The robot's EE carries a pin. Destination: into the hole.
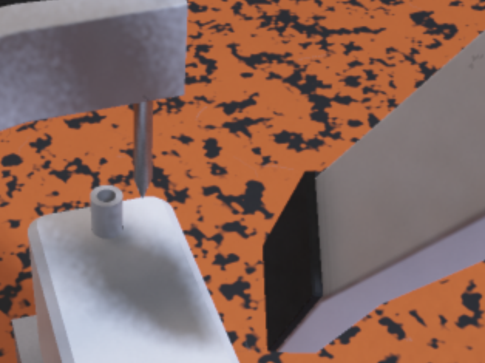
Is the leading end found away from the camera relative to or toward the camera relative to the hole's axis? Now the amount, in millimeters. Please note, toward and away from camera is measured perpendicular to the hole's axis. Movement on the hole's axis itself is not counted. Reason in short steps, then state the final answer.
Leading end at x=142, y=197, hole at x=106, y=195
Gap along the axis ≈ 1.2 mm
Pushed straight in, it lands at x=142, y=202
Its miss has a component of 7.4 px toward the camera
Scale that way ≈ 3.55 px/mm
Offset = 7.4 / 3.55 = 2.1 mm
=> 2.1 mm toward

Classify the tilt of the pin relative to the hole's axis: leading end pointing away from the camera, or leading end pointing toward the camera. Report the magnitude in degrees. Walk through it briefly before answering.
Leading end at x=142, y=197
20 mm back along its center line: x=143, y=114
If it were straight, that would be at x=142, y=110
The difference has a component of 3.5 px toward the camera
At about 3.51 px/mm, that's 3.5 / 3.51 = 1.0 mm
Its back end leans asin(1.0 / 20) = 3° that way, so its leading end points away from the camera
=> 3 degrees away

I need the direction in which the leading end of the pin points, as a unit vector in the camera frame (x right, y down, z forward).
[0.06, 0.69, 0.72]

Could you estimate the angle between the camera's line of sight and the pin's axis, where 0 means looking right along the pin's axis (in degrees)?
46
